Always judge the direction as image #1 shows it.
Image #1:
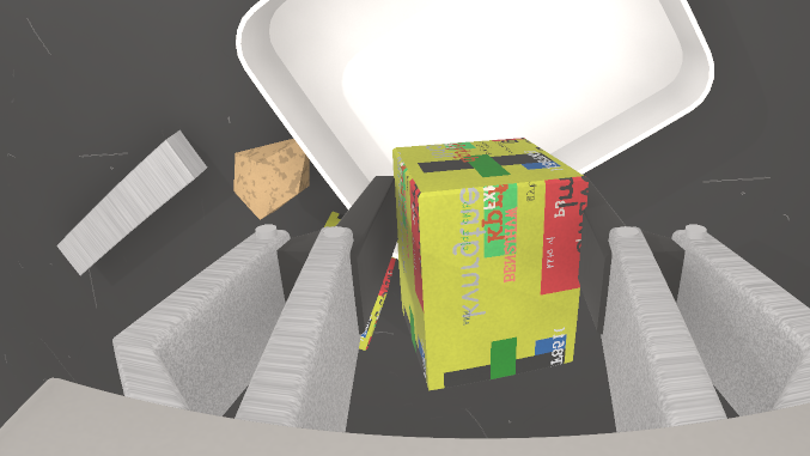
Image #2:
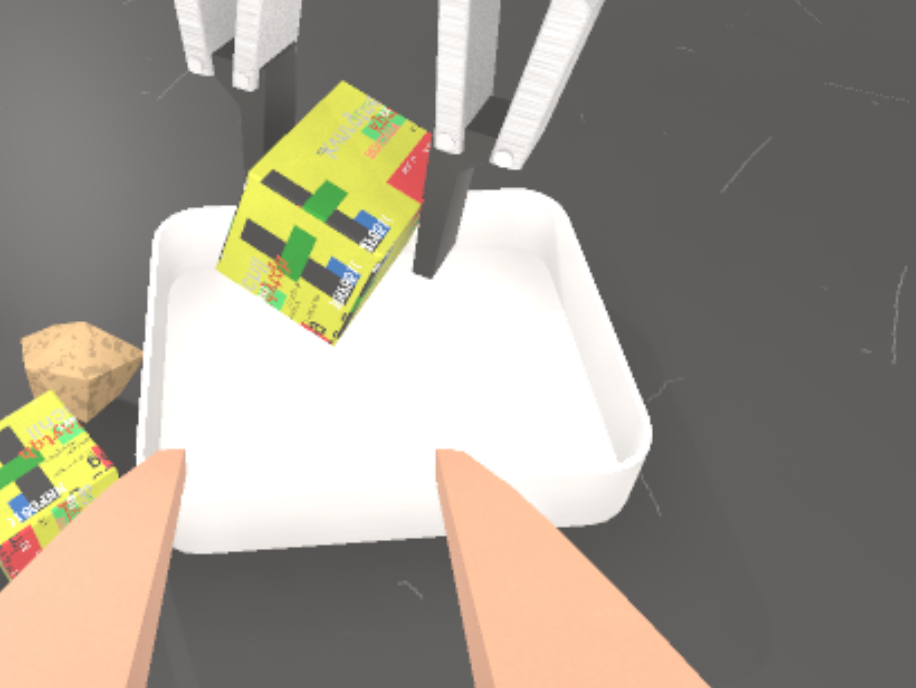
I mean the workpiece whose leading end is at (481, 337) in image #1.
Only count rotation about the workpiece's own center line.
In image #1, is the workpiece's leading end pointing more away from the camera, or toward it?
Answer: Away
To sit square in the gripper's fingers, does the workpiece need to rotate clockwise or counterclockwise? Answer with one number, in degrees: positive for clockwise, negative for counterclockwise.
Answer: 17
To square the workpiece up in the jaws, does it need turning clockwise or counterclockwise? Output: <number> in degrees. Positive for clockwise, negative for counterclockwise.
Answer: 17
